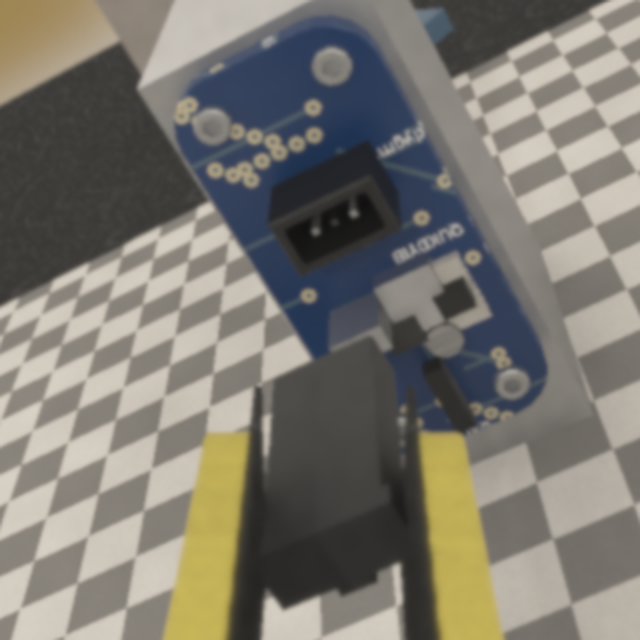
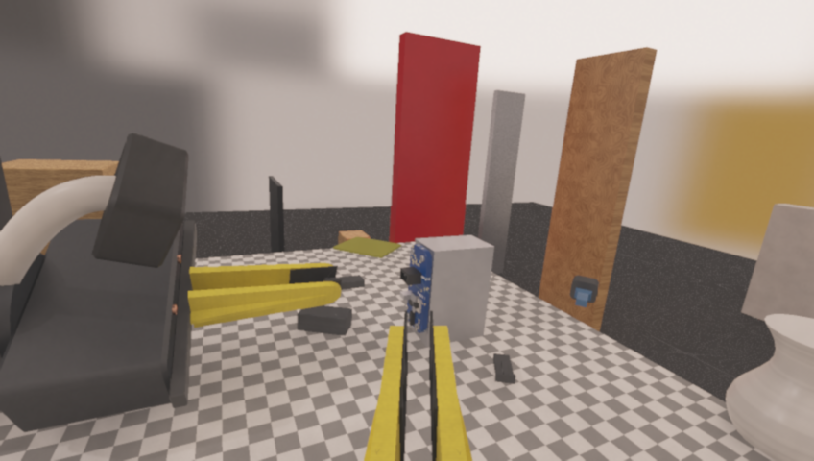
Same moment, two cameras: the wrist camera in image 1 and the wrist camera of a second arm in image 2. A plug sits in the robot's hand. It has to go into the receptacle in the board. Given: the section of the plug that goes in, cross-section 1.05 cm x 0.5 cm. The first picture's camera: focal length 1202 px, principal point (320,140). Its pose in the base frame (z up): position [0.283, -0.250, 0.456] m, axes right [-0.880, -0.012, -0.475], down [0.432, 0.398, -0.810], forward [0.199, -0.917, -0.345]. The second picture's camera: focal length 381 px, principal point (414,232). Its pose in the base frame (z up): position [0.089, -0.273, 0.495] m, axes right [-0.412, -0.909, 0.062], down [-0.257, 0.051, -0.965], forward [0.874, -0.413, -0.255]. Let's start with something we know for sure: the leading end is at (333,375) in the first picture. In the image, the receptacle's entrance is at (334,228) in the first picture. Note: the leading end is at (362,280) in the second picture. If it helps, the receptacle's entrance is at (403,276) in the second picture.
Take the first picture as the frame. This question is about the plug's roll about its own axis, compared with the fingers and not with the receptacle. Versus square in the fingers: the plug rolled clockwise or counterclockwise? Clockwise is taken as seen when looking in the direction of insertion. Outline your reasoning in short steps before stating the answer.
Across its leading end, its midline runs from (284,397) to (384,352)
Square in the fingers, that would run from (277,375) to (390,375)
So it's rolled about 28° counterclockwise
Answer: Counterclockwise
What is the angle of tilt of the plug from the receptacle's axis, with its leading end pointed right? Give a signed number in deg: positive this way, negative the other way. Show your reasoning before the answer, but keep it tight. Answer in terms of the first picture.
Leading end at (333,375)
20 mm back along its center line: (335,523)
If it were straight, that would be at (333,524)
The difference has a component of 1.6 px right
At about 12.89 px/mm, that's 1.6 / 12.89 = 0.1 mm
Its rear end leans asin(0.1 / 20) = 0° that way
Answer: 0
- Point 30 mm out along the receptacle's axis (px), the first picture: (334,380)
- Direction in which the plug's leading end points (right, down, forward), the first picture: [0.01, -0.39, 0.92]
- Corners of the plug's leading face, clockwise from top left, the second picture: (360,274), (365,280), (364,287), (360,281)
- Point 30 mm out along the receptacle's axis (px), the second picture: (361,281)
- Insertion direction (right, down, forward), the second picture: [0.91, -0.05, 0.41]
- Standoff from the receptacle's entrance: 29.3 mm
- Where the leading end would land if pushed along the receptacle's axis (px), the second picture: (403,276)
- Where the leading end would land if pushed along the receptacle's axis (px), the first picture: (334,228)
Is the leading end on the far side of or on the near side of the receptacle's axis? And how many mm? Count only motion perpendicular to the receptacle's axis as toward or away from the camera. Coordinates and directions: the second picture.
0.0 mm
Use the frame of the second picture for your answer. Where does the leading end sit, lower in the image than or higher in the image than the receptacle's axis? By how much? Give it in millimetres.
Higher, 0.1 mm
